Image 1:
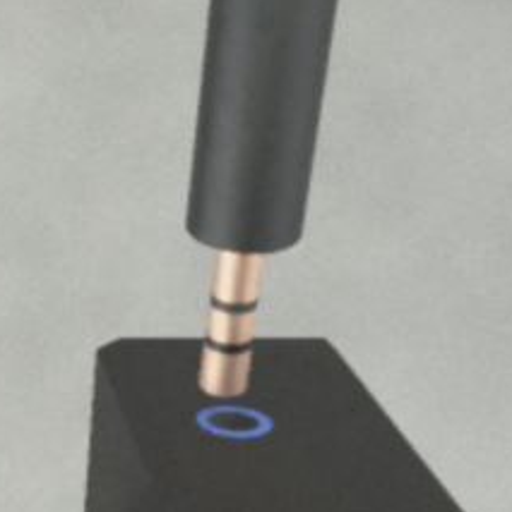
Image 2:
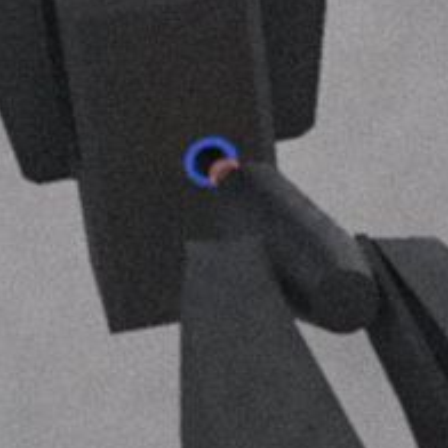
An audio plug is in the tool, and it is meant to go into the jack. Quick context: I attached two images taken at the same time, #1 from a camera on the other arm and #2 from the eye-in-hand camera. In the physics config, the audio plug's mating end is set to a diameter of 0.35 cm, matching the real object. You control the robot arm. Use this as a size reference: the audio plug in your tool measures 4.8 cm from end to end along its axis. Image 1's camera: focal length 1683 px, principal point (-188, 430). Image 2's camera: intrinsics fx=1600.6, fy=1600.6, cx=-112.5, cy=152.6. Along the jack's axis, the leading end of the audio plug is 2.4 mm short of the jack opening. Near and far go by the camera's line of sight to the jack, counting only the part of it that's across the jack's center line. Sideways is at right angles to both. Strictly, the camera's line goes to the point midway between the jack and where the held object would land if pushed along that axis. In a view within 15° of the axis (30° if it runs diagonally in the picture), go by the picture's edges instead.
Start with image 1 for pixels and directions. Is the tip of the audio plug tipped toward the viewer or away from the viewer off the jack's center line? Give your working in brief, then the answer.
If it were straight, the audio plug would be seen about 68° from end-on
It's seen about 59° from end-on
Its rear end leans 68 - 59 = 9° toward the viewer, so its tip points away from the viewer
Answer: away
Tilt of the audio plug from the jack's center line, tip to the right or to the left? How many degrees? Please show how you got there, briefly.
Tip at (222, 389)
20 mm back along its center line: (253, 152)
If it were straight, that would be at (249, 137)
The difference has a component of 5.5 px to the right
At about 14.29 px/mm, that's 5.5 / 14.29 = 0.4 mm
Its rear end leans asin(0.4 / 20) = 1° that way, so its tip points to the left
Answer: left, 1°
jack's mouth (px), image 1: (233, 421)
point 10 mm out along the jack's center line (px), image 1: (247, 301)
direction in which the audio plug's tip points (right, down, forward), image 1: [0.02, 0.83, 0.55]
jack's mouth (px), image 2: (210, 161)
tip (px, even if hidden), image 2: (224, 173)
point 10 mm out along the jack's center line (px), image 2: (228, 196)
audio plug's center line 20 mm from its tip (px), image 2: (266, 218)
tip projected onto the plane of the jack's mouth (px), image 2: (220, 165)
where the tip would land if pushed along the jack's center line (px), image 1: (219, 418)
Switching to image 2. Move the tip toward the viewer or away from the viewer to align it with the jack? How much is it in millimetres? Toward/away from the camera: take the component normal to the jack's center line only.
toward, 1.0 mm
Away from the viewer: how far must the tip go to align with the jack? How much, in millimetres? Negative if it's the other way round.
-1.0
